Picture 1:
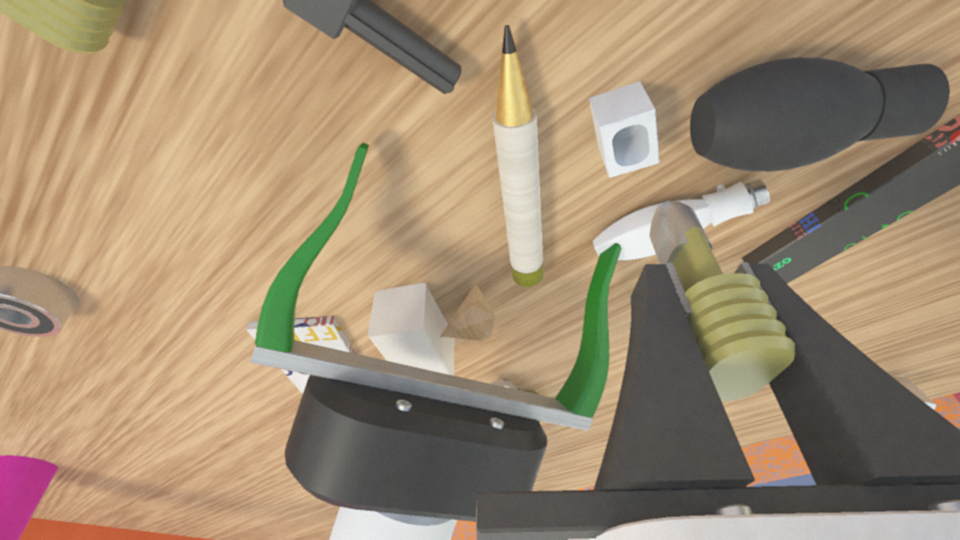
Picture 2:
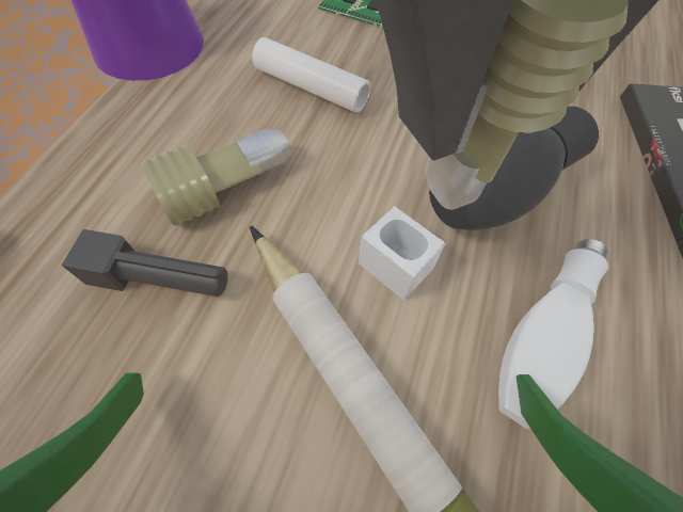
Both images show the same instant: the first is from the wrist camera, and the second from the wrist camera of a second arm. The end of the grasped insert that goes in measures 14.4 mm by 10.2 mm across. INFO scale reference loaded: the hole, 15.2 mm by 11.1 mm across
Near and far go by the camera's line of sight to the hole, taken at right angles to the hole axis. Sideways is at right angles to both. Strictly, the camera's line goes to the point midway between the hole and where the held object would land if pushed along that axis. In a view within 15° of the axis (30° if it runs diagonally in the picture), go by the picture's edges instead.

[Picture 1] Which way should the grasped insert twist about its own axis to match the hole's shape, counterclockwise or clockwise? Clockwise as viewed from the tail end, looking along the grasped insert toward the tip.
counterclockwise
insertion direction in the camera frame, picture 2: [-0.02, 0.49, 0.87]
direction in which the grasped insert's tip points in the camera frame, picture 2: [-0.03, 0.48, 0.88]
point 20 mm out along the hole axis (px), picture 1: (648, 186)
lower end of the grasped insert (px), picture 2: (447, 192)
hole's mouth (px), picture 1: (630, 146)
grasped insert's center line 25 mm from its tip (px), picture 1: (697, 283)
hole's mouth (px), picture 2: (403, 239)

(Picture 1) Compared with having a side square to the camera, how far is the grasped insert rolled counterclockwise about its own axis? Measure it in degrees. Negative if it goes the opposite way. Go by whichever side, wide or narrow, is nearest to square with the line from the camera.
-34

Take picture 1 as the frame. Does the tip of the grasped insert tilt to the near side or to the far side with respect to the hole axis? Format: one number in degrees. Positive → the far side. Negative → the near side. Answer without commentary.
-1

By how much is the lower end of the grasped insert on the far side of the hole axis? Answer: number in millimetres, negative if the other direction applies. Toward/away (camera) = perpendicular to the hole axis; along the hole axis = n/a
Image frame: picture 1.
7.0
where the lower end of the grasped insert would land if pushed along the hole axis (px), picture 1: (642, 159)
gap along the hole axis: 26.3 mm
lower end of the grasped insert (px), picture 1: (666, 214)
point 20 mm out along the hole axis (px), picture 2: (415, 199)
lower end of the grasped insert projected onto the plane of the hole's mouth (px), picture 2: (425, 246)
